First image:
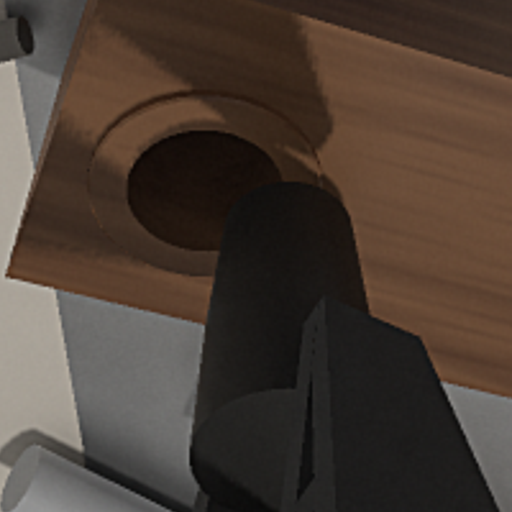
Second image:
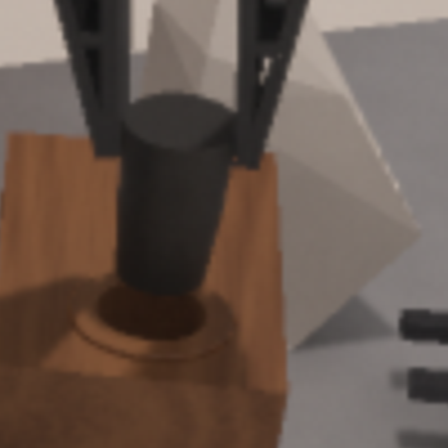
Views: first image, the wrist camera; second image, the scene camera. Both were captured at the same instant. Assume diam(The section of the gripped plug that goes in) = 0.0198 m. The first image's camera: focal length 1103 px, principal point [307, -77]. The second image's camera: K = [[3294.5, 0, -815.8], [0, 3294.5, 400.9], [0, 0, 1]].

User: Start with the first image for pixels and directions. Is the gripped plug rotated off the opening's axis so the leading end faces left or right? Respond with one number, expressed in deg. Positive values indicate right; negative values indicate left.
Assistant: 1

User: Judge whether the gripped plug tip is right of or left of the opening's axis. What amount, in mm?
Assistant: Right, 11.0 mm

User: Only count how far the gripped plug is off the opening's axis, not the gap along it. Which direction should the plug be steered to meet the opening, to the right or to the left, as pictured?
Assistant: It should be steered to the left.

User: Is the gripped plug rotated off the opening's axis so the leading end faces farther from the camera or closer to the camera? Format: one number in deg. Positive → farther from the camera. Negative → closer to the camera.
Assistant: 1

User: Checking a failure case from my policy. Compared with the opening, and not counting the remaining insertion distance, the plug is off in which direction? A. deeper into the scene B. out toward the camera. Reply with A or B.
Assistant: A
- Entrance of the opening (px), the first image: [205, 192]
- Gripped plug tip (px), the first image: [288, 231]
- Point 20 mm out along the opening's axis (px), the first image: [196, 312]
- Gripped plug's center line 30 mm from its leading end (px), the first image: [289, 428]
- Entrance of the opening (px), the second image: [151, 311]
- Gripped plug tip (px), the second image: [160, 271]
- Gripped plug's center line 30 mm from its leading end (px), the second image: [179, 137]
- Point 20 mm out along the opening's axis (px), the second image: [164, 221]
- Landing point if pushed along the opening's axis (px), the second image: [159, 278]
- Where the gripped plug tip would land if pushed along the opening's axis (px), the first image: [288, 223]

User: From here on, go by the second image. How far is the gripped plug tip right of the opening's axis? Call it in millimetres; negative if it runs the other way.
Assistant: 0.6
